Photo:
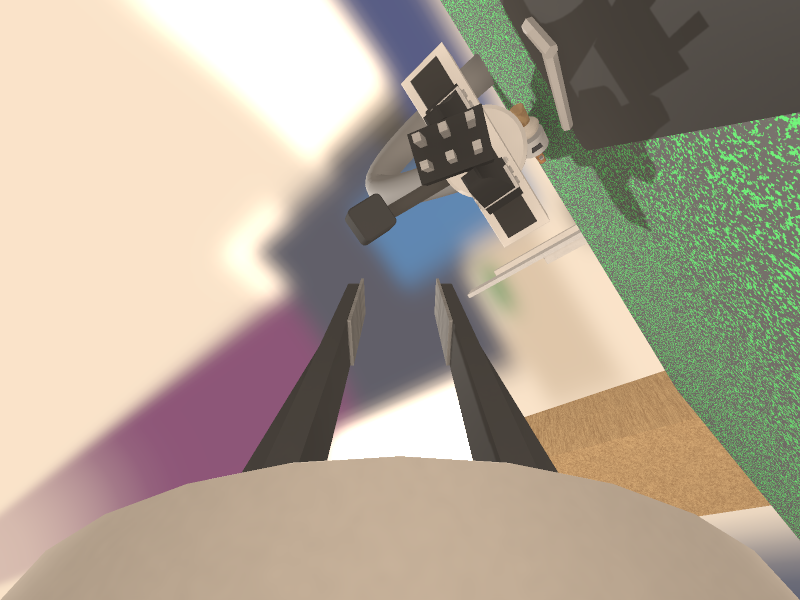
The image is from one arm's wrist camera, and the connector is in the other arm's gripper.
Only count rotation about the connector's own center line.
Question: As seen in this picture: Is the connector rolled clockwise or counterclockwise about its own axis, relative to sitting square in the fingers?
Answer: clockwise

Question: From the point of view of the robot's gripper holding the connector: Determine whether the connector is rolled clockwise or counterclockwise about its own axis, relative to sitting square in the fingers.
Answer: counterclockwise
